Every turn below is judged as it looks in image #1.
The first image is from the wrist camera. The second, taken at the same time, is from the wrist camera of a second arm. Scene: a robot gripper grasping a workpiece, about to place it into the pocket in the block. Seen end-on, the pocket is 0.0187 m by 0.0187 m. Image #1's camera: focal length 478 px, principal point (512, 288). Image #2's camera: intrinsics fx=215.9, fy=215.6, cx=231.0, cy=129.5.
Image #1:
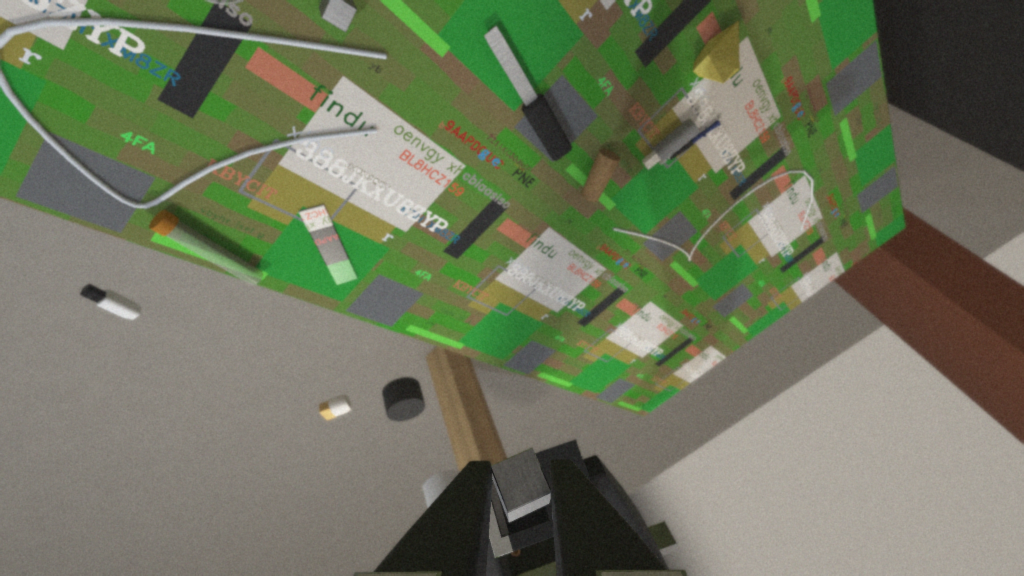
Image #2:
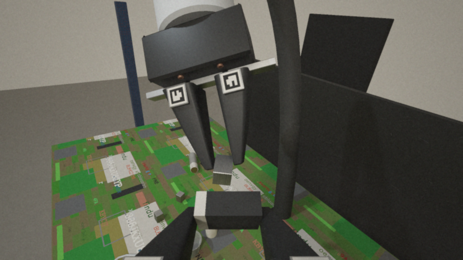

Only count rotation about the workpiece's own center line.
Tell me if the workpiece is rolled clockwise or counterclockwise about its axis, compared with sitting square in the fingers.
Counterclockwise
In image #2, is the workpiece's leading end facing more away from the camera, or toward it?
Toward
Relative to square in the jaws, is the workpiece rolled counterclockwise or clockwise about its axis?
Counterclockwise
